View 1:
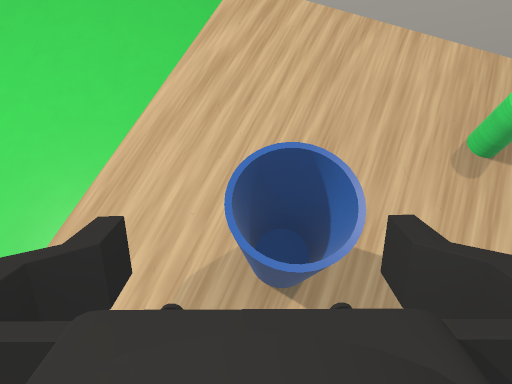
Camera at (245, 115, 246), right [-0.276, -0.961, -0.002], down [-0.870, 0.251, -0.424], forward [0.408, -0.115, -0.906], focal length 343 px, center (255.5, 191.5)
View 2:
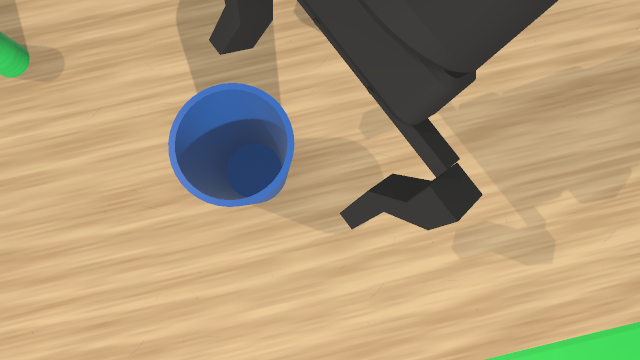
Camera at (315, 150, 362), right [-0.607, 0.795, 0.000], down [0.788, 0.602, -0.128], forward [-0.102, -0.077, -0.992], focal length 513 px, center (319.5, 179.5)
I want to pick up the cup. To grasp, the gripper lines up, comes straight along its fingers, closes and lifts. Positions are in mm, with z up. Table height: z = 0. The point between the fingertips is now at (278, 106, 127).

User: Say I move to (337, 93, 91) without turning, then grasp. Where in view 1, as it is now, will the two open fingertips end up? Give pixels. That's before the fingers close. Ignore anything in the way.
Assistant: (162, 153) and (335, 152)

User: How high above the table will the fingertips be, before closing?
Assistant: 91 mm

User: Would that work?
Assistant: No
